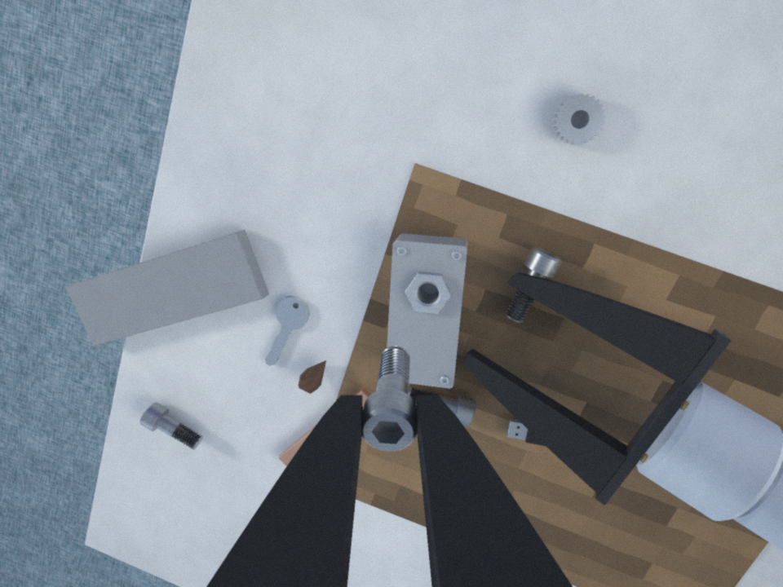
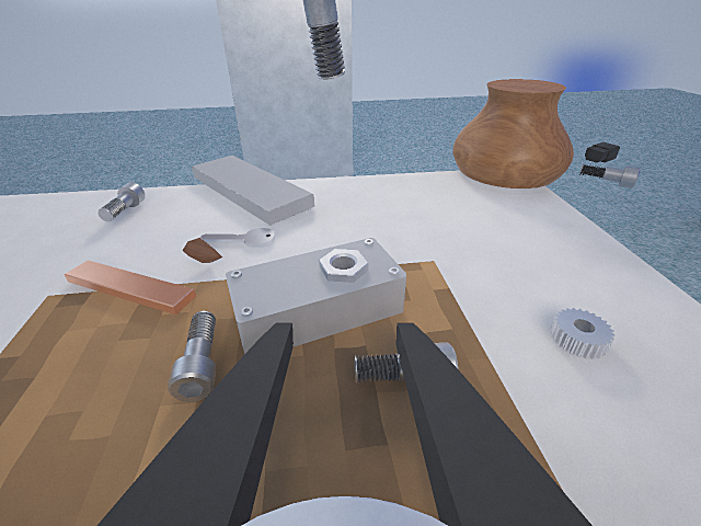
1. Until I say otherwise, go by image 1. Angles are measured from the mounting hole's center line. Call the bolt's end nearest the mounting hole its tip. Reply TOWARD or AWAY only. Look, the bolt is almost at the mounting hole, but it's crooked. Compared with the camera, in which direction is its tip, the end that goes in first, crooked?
TOWARD
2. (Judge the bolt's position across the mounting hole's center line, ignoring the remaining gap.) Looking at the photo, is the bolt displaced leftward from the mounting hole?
Yes
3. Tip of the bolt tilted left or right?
Left
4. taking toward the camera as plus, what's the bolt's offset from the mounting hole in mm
-2.4 mm
